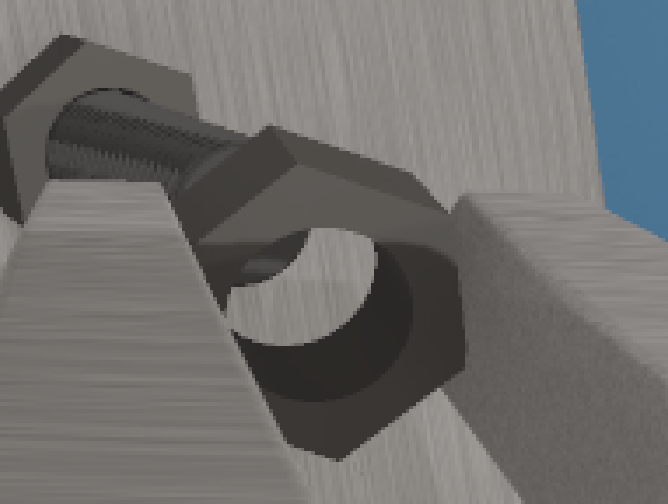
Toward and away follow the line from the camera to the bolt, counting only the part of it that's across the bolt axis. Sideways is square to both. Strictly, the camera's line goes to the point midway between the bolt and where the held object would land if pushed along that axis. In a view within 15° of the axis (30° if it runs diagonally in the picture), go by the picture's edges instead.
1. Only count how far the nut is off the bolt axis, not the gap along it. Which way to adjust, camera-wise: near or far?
Near.
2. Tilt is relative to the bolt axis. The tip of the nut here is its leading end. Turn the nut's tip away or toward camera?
toward
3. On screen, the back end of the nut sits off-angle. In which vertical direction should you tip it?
Up
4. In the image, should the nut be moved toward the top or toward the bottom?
Top
